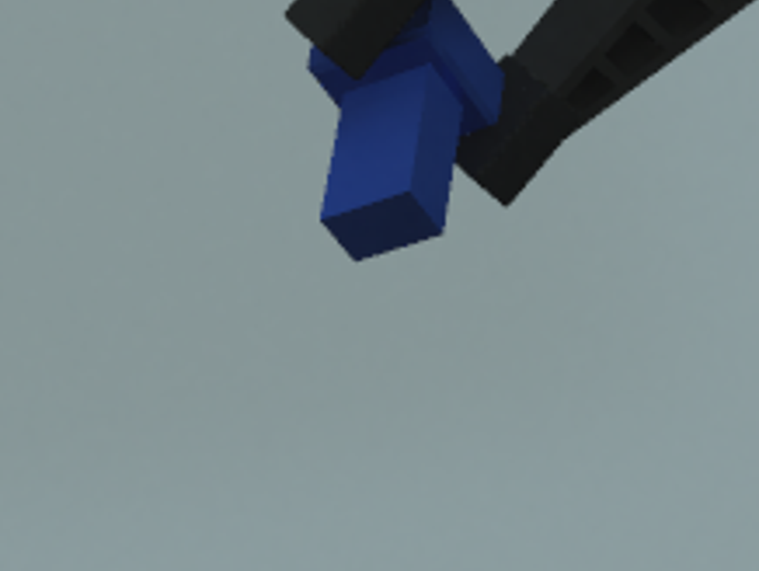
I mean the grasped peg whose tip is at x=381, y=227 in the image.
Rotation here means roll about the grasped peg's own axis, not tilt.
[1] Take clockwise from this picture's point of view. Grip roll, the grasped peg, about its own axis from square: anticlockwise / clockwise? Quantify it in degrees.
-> clockwise, 13 deg

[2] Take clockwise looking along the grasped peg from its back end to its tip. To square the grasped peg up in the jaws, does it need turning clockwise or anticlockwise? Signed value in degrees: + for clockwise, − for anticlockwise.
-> 13

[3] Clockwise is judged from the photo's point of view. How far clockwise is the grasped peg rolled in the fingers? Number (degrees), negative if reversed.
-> 13

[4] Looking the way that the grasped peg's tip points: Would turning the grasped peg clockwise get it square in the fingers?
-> yes
